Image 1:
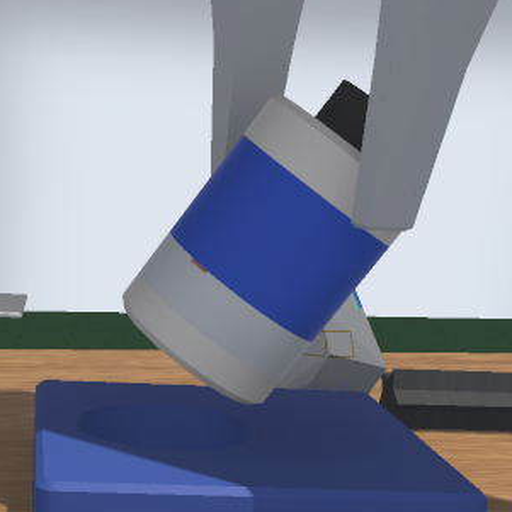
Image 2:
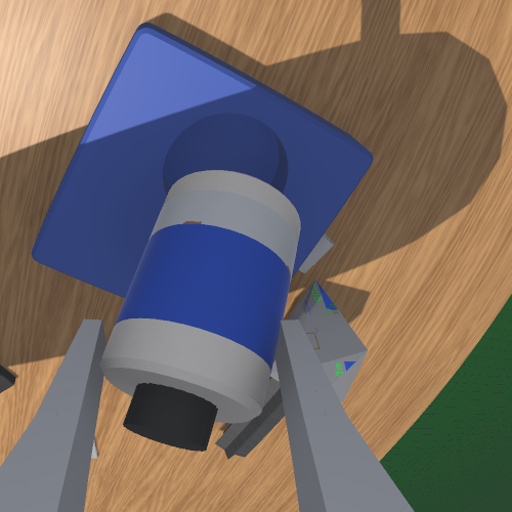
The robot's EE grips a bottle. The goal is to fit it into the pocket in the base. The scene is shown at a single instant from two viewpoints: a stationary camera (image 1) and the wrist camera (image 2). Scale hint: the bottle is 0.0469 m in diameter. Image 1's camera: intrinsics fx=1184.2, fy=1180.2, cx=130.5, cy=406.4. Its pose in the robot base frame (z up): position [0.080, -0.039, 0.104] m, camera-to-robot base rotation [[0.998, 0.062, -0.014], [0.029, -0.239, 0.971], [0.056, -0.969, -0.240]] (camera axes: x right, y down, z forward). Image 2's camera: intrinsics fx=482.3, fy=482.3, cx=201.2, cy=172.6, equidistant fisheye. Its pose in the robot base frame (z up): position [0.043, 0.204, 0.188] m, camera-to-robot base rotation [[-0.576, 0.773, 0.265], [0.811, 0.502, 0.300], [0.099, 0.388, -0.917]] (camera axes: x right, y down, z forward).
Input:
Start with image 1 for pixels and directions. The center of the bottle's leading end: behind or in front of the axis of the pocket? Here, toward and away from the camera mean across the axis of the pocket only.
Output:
Behind
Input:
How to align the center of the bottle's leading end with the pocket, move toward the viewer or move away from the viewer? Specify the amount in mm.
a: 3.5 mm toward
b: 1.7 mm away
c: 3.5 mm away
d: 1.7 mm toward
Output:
a
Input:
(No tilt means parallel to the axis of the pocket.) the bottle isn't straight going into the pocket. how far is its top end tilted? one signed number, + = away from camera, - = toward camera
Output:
-1.9°
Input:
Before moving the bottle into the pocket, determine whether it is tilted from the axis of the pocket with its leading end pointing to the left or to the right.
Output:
Left
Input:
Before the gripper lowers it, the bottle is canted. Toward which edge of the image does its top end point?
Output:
Right
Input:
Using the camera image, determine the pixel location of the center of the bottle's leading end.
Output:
(189, 352)
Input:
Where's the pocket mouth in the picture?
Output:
(165, 425)
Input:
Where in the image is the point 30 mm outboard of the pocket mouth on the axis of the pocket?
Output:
(172, 314)
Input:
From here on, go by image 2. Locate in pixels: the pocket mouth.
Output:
(226, 174)
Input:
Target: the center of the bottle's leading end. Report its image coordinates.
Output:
(233, 213)
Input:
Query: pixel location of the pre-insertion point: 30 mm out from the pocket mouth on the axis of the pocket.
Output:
(240, 211)
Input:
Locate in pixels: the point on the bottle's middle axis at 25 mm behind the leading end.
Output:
(215, 274)
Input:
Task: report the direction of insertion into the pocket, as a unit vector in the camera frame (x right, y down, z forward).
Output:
[-0.10, -0.39, 0.92]
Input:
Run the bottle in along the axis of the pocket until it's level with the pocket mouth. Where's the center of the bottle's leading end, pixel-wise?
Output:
(225, 189)
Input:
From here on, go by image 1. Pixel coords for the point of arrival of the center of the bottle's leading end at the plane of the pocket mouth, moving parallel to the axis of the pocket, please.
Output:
(184, 423)
